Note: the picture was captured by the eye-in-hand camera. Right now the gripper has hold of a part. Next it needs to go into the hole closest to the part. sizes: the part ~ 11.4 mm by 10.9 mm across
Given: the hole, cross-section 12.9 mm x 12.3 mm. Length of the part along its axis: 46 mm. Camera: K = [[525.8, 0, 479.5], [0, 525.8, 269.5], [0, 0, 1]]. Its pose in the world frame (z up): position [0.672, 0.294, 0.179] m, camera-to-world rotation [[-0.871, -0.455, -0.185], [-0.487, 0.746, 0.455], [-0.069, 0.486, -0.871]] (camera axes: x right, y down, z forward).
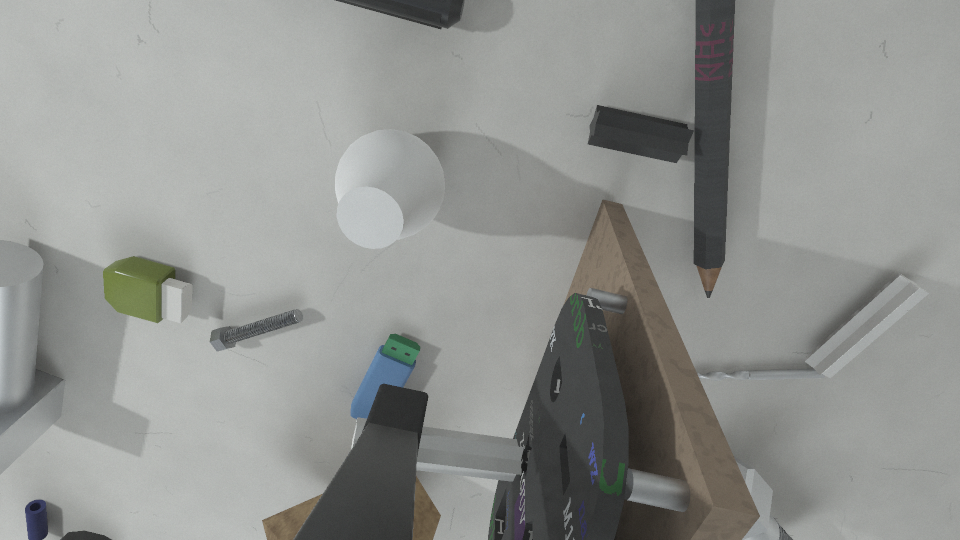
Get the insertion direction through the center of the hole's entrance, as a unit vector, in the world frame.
[-0.96, -0.28, 0.00]

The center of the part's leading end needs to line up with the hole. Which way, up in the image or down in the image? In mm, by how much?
Up, 1.2 mm

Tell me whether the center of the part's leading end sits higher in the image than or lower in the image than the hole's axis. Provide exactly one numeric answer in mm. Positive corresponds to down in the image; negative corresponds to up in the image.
1.2

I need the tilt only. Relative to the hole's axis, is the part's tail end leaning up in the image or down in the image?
Down

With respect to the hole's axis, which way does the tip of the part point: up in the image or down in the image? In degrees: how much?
Up, 4°

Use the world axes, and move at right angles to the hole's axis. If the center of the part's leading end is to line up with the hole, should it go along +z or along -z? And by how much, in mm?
-z, 0.7 mm

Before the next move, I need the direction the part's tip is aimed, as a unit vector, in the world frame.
[-0.96, -0.22, -0.15]

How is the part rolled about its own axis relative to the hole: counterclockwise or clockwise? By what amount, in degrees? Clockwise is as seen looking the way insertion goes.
Counterclockwise, 14°

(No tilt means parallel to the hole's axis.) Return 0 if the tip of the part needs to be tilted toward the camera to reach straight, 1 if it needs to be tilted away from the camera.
0

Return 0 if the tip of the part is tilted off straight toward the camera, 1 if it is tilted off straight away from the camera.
1

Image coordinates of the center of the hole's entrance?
(525,457)

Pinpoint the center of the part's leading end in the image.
(516,460)

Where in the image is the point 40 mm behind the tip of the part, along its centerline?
(374,442)

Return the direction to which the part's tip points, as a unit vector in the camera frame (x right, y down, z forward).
[0.96, 0.20, 0.21]

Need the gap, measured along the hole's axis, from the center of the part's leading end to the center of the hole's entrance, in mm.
2.3 mm

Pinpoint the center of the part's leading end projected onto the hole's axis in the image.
(517,455)

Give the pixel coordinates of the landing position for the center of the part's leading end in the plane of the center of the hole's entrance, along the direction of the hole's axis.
(524,462)
